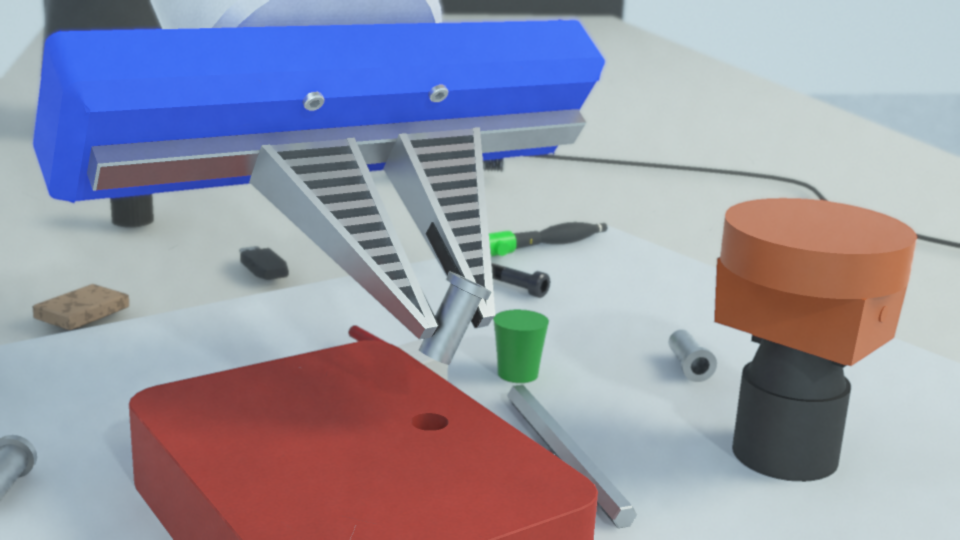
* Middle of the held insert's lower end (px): (434, 357)
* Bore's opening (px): (429, 421)
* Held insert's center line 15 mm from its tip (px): (462, 297)
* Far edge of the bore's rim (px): (430, 413)
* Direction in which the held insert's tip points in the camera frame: [-0.44, 0.90, 0.05]
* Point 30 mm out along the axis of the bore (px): (433, 302)
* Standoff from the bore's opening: 17.4 mm
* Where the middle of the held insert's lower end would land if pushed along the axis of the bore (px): (432, 425)
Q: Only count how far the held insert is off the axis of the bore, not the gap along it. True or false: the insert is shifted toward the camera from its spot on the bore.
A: True
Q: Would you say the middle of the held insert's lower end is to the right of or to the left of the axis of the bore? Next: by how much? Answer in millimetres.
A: Right, 0.6 mm
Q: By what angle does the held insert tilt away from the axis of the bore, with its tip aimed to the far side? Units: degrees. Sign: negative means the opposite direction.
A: -15.9
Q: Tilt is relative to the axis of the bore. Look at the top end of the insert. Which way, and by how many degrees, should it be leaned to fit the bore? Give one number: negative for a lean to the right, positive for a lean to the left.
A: +24.0°
